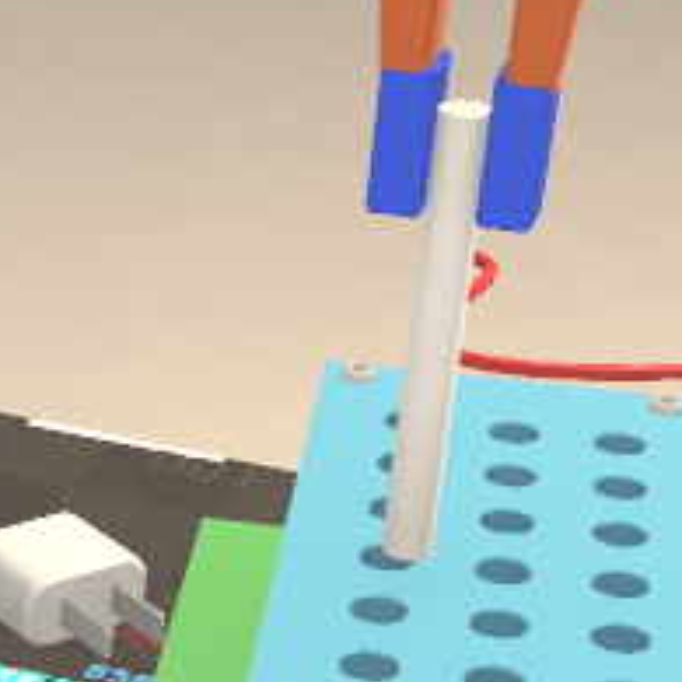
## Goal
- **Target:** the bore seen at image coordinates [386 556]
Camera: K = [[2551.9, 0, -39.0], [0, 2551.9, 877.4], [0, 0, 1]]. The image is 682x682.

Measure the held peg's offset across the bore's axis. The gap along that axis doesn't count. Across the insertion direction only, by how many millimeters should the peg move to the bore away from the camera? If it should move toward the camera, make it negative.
+5 mm
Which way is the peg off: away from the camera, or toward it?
toward
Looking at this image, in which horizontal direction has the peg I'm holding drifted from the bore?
To the right.
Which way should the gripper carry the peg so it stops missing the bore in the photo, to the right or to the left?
It should carry it to the left.
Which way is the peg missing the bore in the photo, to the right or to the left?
It's missing it to the right.
